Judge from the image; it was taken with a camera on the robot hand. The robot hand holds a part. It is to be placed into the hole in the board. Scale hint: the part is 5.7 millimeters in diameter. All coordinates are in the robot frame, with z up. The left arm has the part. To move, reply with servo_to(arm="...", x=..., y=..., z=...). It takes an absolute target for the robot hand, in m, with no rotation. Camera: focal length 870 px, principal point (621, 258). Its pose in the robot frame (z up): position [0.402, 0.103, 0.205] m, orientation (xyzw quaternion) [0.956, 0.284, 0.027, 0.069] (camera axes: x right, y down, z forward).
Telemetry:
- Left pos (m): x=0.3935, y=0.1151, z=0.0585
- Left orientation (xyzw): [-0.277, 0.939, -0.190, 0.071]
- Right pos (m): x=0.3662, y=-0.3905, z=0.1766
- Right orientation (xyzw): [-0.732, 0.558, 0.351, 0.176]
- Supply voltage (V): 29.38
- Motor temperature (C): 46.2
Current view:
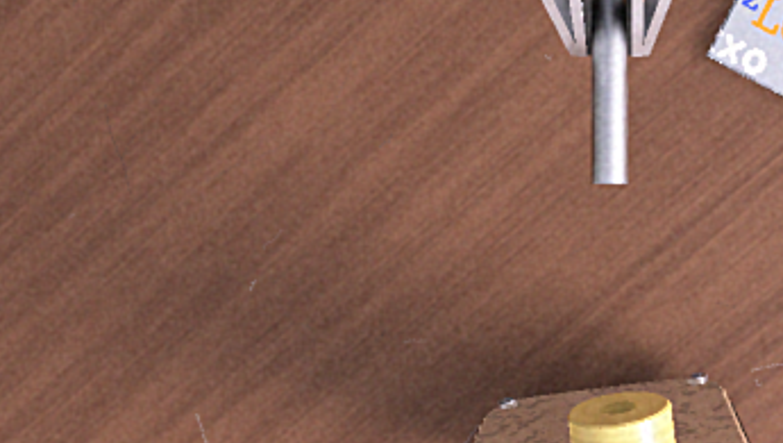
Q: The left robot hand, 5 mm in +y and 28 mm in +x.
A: servo_to(arm="left", x=0.4215, y=0.1201, z=0.0585)
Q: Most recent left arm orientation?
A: [-0.277, 0.939, -0.190, 0.071]
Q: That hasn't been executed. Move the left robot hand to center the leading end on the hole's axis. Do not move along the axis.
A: servo_to(arm="left", x=0.3911, y=0.1130, z=0.0623)
